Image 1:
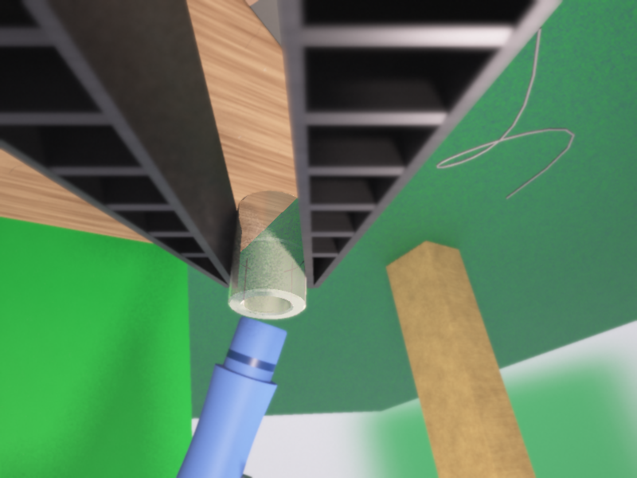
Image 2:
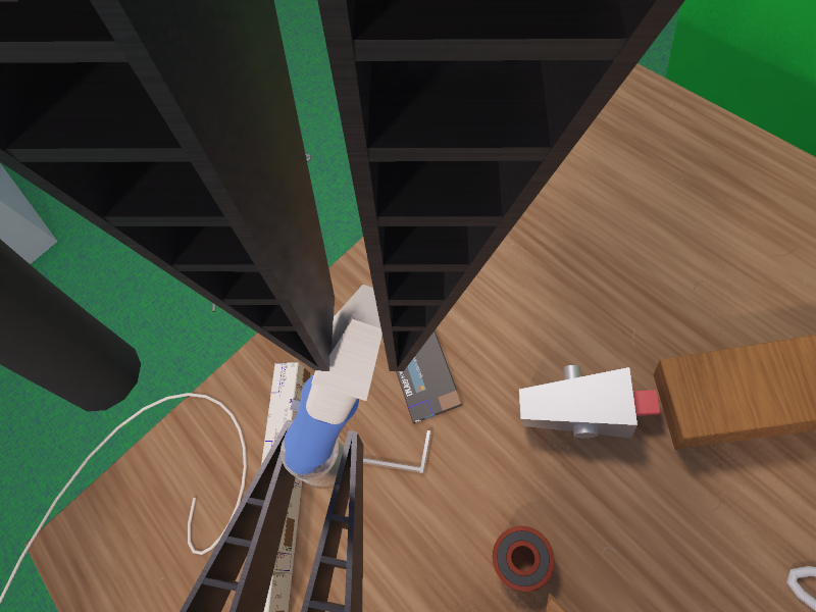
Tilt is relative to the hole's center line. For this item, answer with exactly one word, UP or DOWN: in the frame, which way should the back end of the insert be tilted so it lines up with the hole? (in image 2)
DOWN

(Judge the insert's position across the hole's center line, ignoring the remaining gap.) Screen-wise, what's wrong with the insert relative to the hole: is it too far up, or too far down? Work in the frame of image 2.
It's too far down on the screen.

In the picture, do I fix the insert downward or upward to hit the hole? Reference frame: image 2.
Fix it upward in the picture.

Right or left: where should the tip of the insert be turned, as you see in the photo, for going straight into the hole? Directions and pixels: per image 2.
right

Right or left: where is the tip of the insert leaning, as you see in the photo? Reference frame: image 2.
left

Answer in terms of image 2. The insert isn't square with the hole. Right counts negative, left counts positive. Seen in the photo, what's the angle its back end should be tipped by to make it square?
21°
